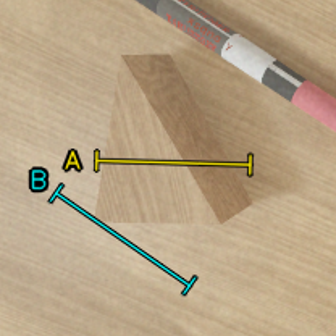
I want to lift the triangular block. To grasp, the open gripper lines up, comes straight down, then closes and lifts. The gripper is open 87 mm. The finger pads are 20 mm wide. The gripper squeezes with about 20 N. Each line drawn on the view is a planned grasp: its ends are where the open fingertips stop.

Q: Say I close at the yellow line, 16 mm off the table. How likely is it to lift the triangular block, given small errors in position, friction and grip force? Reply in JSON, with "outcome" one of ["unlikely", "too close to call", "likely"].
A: {"outcome": "likely"}
